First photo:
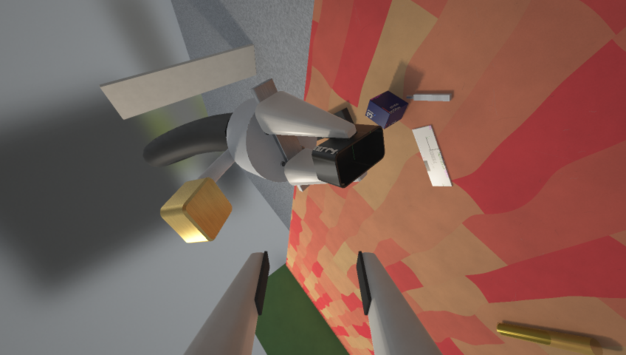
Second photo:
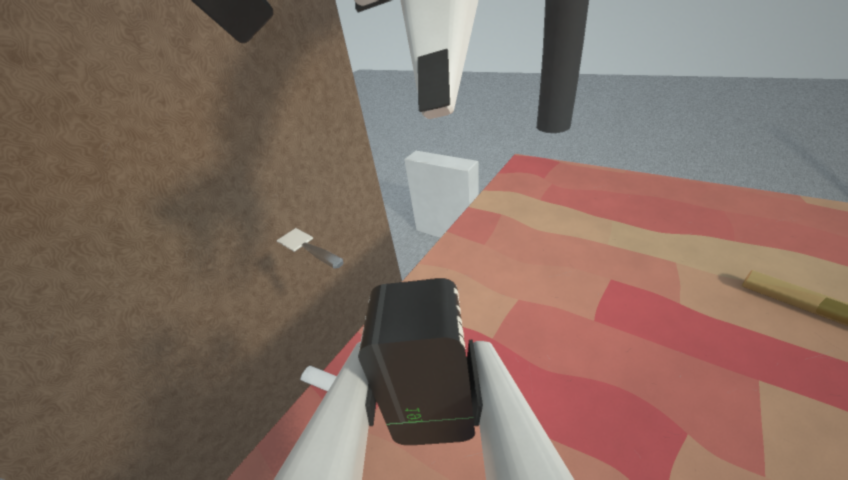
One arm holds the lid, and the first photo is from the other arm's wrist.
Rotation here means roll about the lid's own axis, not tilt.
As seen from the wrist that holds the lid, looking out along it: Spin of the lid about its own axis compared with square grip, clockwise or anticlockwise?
Anticlockwise
